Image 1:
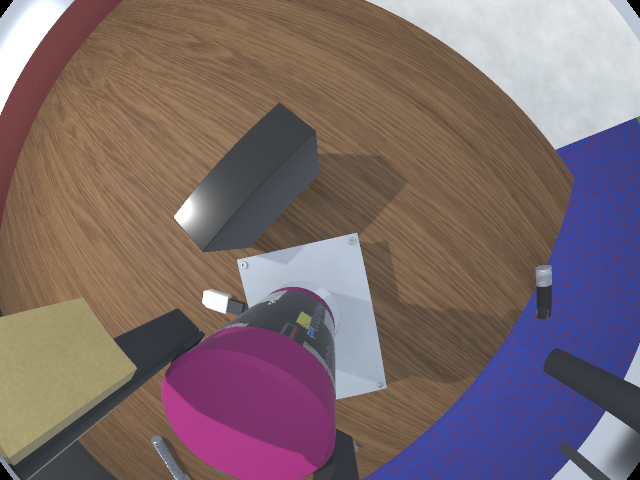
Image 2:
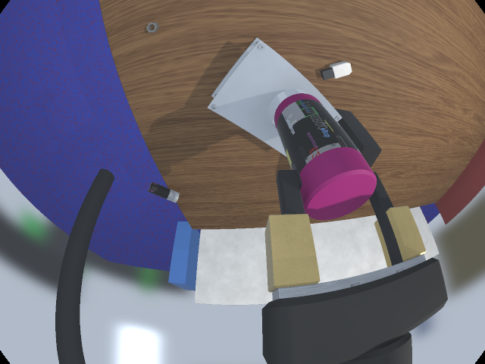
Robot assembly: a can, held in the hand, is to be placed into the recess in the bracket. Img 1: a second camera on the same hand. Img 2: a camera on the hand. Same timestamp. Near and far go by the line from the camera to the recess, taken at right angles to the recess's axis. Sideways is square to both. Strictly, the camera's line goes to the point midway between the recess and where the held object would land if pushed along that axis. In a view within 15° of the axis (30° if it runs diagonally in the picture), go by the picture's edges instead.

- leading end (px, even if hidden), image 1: [294, 325]
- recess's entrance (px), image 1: [301, 318]
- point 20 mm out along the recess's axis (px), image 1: [299, 326]
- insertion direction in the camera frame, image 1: [0.02, 0.00, 1.00]
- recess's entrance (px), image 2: [293, 112]
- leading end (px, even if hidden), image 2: [299, 116]
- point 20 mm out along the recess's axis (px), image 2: [297, 120]
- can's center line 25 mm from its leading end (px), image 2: [305, 127]
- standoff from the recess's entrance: 15.9 mm
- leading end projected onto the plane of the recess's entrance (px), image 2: [295, 110]
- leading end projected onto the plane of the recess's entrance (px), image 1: [296, 318]
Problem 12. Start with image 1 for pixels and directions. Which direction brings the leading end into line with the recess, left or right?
right
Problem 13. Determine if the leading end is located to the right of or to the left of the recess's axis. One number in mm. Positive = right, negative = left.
-3.8
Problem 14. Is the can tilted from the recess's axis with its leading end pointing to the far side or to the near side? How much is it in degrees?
1° to the far side
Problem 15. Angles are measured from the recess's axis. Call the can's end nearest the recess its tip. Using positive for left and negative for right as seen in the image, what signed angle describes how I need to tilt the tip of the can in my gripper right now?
2°
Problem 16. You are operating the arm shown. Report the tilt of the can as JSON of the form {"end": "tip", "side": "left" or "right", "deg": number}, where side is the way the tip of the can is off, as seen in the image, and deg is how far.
{"end": "tip", "side": "right", "deg": 2}
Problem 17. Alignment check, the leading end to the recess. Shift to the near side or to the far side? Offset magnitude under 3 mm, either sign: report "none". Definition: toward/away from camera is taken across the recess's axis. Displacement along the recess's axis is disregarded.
none
